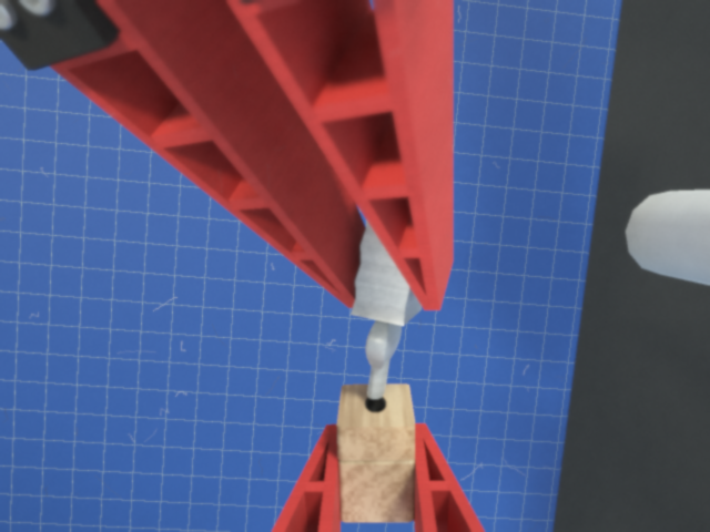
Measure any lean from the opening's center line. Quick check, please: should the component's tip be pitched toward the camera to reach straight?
No
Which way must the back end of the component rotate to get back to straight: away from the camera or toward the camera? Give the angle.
Toward the camera, 5°
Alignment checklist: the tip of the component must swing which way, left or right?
right
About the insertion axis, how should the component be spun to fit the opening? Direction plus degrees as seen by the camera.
CCW 16°
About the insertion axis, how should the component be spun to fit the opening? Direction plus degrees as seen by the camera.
CCW 16°
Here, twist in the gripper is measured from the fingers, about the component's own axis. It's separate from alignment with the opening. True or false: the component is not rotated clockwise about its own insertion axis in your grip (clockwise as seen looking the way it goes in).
True
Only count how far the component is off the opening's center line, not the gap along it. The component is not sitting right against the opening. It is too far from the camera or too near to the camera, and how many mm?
Too far from the camera, by 2.4 mm.
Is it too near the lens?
No
